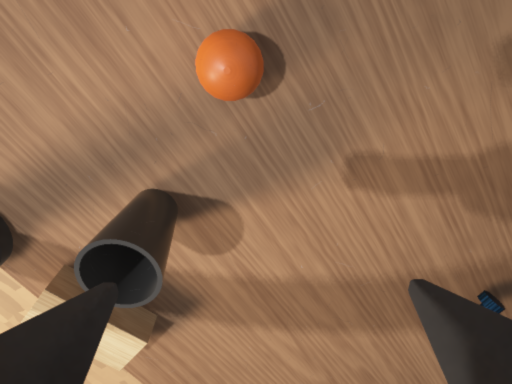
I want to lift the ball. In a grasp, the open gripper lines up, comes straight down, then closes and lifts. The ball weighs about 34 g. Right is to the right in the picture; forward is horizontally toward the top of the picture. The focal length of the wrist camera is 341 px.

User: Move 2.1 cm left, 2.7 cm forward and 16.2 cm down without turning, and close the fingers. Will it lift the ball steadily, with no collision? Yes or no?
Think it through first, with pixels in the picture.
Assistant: Open fingertips: [166, 98] and [295, 96]
Their height above the table: 3.5 cm
Way in: clear.
The fingers overlap it by 0.6 cm from their tips.
They meet a corner or a slope.
That's too steep for friction to hold.
Answer: No
